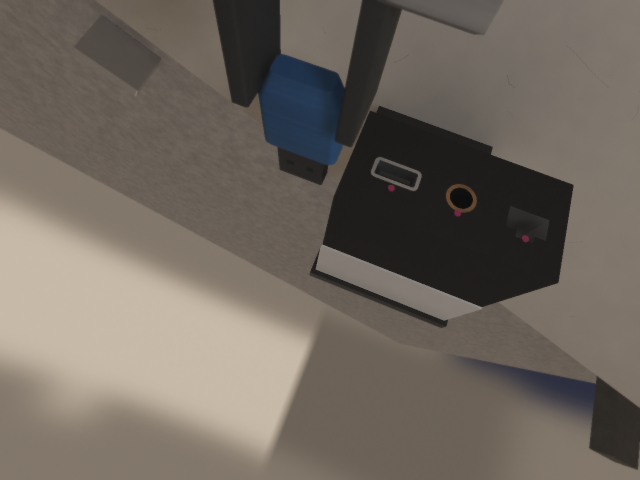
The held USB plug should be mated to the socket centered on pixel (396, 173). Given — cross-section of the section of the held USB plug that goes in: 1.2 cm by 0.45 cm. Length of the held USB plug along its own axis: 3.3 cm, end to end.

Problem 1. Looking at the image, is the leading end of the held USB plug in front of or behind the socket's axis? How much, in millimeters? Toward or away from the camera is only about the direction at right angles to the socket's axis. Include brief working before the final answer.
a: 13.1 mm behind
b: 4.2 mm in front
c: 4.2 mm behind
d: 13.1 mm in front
Tip at [303, 171], socket at [396, 173]
Gap along the axis ≈ 8.9 mm
Pushed straight in, it lands at [302, 187]
Its miss has a component of 39.2 px toward the viewer
Scale that way ≈ 3.0 px/mm
Offset = 39.2 / 3.0 = 13.1 mm
=> d
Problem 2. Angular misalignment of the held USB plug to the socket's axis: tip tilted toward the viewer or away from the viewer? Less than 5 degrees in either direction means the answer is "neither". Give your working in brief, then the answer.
Tip at [303, 171]
30 mm back along its center line: [304, 84]
If it were straight, that would be at [307, 88]
The difference has a component of 2.7 px away from the viewer
At about 4.35 px/mm, that's 2.7 / 4.35 = 0.6 mm
Its rear end leans asin(0.6 / 30) = 1° that way, so its tip points toward the viewer
=> neither
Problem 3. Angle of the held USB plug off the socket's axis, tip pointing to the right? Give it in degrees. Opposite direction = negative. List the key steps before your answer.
Tip at [303, 171]
30 mm back along its center line: [304, 84]
If it were straight, that would be at [307, 88]
The difference has a component of 3.9 px to the left
At about 5.36 px/mm, that's 3.9 / 5.36 = 0.7 mm
Its rear end leans asin(0.7 / 30) = 1° that way, so its tip points to the right
=> 1
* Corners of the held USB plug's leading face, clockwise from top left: [286, 156], [327, 172], [321, 186], [279, 170]
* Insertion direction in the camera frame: [-0.07, 0.33, 0.94]
